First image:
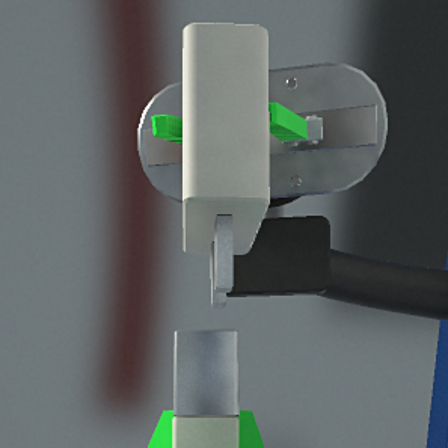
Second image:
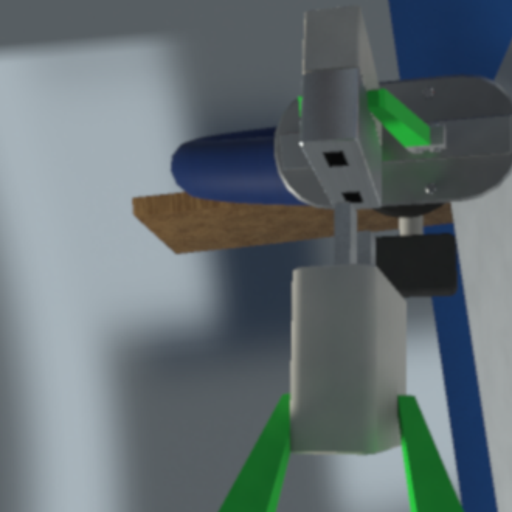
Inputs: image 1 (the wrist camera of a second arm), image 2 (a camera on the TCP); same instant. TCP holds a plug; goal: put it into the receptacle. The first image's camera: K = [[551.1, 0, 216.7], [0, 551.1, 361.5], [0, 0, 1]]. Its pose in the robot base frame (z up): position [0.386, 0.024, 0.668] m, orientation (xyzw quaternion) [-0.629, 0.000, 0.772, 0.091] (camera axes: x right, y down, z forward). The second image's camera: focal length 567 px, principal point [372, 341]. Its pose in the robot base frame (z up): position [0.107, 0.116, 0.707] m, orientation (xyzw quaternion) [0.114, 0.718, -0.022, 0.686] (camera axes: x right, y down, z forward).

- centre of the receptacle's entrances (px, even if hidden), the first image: [207, 344]
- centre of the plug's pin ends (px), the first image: [221, 299]
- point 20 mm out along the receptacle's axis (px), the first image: [207, 269]
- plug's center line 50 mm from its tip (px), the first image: [220, 114]
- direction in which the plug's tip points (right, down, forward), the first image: [0.00, 1.00, -0.07]
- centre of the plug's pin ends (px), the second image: [356, 220]
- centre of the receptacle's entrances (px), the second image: [344, 179]
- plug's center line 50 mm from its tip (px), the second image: [355, 410]
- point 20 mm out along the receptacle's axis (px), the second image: [343, 249]
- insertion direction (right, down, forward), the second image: [0.01, -0.98, 0.19]
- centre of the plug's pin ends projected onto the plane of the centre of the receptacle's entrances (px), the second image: [357, 178]
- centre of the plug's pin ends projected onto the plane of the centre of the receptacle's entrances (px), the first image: [221, 344]
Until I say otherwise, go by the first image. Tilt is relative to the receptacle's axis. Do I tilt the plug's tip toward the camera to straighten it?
Yes.
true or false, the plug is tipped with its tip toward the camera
false
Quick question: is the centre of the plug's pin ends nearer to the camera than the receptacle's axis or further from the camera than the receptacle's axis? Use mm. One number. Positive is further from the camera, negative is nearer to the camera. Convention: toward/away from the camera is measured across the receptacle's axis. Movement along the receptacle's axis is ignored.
0
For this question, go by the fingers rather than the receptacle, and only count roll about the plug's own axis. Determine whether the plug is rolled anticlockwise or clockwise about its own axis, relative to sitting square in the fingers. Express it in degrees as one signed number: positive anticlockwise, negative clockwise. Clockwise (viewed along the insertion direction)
14
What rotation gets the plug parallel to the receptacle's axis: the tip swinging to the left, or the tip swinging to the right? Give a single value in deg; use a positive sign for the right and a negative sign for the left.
0
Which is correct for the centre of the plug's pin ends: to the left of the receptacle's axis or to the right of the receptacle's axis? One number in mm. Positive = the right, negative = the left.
3
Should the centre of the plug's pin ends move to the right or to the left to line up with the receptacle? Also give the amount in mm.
left, 3 mm
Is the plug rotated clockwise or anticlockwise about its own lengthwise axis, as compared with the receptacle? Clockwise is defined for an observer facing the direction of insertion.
anticlockwise
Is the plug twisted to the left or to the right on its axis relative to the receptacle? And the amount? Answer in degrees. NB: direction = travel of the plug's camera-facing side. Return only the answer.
right, 3 degrees
